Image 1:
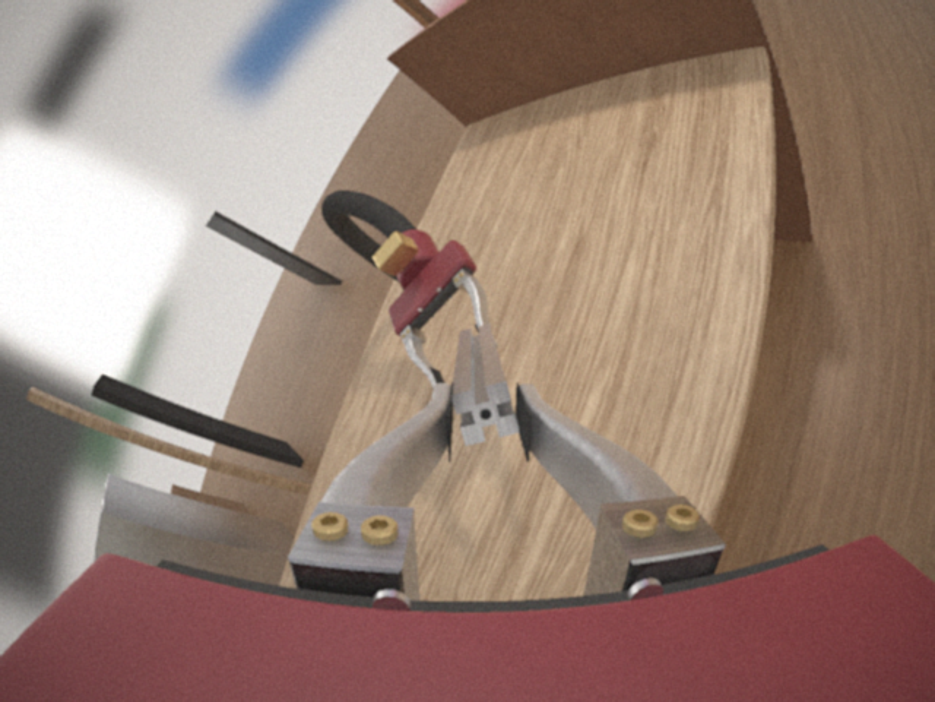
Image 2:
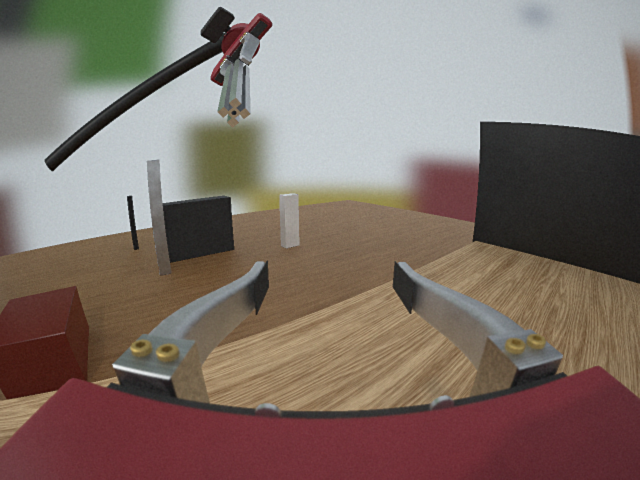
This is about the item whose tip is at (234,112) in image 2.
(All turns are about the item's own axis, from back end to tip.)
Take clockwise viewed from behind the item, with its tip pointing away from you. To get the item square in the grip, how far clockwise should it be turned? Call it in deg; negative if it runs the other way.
16
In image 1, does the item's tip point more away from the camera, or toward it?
Away
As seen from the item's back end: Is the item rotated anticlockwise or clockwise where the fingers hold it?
Anticlockwise
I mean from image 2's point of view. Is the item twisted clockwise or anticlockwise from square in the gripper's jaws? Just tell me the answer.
Clockwise
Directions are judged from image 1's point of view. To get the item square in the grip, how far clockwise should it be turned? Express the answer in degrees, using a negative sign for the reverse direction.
16
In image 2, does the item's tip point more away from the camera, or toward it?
Toward
